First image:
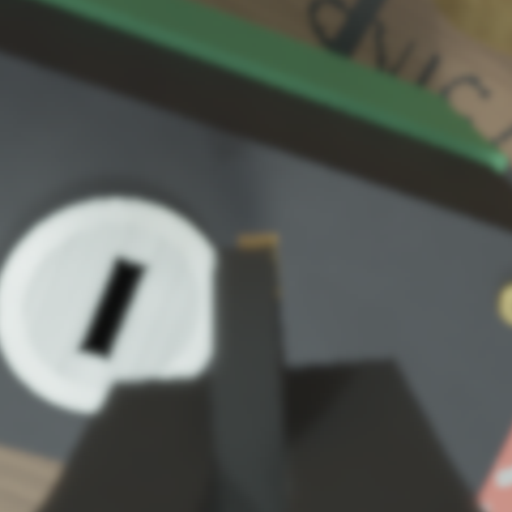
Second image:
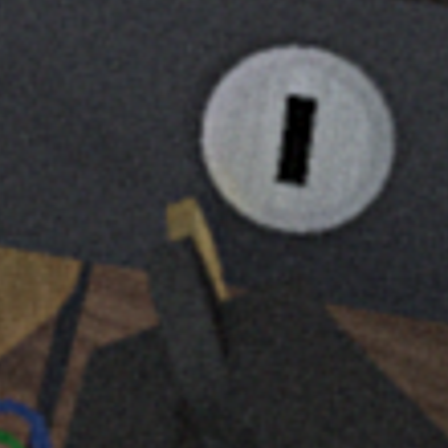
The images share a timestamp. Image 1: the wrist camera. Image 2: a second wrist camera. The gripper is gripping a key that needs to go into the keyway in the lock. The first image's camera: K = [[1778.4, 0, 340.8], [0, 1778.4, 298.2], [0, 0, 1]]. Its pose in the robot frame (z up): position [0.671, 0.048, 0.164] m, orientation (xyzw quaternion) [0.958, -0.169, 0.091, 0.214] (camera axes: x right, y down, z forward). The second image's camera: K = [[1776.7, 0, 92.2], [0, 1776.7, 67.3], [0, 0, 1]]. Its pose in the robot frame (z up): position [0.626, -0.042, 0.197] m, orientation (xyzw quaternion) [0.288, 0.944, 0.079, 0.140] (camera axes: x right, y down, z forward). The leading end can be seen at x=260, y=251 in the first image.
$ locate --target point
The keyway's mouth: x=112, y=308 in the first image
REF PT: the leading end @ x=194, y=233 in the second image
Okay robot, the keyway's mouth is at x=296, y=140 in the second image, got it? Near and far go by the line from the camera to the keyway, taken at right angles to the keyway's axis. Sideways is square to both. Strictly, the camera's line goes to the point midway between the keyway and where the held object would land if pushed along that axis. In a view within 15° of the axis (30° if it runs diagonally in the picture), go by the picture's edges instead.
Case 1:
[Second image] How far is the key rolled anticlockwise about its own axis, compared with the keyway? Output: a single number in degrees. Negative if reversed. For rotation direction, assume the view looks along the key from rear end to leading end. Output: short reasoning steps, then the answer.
Across its leading end, its midline runs from x=181, y=238 to x=207, y=228
Matched to the keyway, that would run from x=180, y=231 to x=207, y=234
So it's rolled about 28° anticlockwise
Answer: 28
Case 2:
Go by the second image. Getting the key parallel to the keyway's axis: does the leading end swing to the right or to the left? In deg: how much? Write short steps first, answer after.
Leading end at x=194, y=233
30 mm back along its center line: x=214, y=349
If it were straight, that would be at x=134, y=348
The difference has a component of 72.6 px to the right
At about 12.1 px/mm, that's 72.6 / 12.1 = 6.0 mm
Its rear end leans asin(6.0 / 30) = 12° that way, so its leading end points to the left
Answer: 12° right
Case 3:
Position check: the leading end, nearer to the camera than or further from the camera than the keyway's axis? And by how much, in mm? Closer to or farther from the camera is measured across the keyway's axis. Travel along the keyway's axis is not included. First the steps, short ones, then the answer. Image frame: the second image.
The second image: leading end at x=194, y=233, keyway at x=296, y=140
The first image: leading end at x=260, y=251, keyway at x=112, y=308
Let g be the gap along the axis, d the offset away from the second image's camera, and s the offset to the right in the second image
s ≈ -5.3 mm
In the second image it looks 12.4 mm out along the axis: 0.29 g + 0.96 d + 0.05 s = 12.4
In the first image it looks -0.5 mm out along the axis: 0.41 g - 0.52 d - 0.75 s = -0.5
Solving: g = 4.2 mm, d = 11.9 mm
Answer: 11.9 mm further
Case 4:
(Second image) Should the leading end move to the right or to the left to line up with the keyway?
Right
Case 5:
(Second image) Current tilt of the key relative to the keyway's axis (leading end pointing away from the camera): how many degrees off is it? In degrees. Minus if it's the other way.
5
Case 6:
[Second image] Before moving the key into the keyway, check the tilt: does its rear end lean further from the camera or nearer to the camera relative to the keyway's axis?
Nearer
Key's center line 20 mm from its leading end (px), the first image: x=259, y=338
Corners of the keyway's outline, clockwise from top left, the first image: x=115, y=252, x=150, y=264, x=110, y=362, x=74, y=352
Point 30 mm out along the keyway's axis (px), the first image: x=170, y=477
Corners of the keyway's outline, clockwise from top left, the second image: x=286, y=92, x=318, y=97, x=306, y=187, x=274, y=182
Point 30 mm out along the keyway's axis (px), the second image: x=256, y=237
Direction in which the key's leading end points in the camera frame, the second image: [0.00, -0.23, 0.97]
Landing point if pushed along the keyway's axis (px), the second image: x=200, y=220
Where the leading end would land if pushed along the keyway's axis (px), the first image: x=250, y=233
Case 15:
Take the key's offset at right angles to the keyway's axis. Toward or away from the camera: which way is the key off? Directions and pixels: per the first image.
Toward the camera
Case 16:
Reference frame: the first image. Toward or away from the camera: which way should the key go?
Away from the camera
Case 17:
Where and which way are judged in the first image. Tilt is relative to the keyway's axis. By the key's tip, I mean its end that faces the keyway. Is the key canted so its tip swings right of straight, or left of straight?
Right
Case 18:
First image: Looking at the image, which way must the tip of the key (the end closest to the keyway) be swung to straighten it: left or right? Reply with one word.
left
